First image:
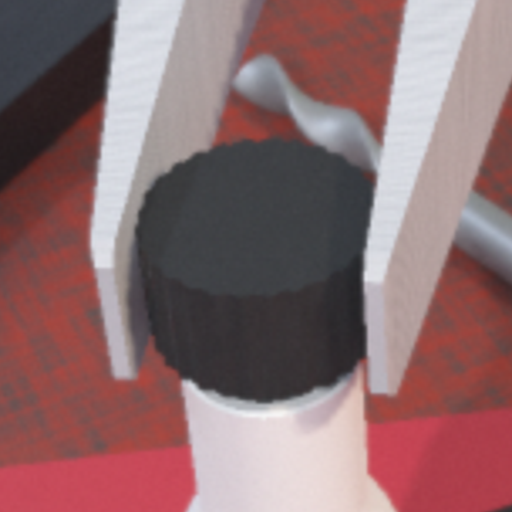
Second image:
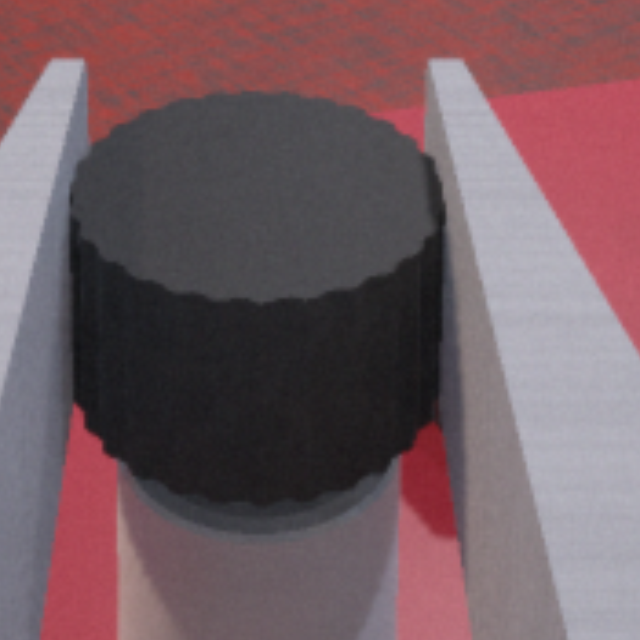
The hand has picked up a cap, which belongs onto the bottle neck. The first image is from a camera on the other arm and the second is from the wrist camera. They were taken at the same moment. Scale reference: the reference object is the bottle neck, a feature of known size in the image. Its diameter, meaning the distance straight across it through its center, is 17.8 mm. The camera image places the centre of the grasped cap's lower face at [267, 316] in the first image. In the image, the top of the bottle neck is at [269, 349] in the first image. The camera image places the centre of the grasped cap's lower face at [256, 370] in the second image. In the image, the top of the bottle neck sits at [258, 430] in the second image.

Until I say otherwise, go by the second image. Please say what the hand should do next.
It's lined up and straight, so slide it straight on.
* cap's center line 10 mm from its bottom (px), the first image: [259, 237]
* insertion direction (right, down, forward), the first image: [0.06, 0.75, 0.66]
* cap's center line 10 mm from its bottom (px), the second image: [256, 227]
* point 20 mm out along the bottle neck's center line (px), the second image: [259, 143]
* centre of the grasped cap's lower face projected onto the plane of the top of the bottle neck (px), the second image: [255, 430]
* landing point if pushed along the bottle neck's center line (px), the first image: [271, 349]
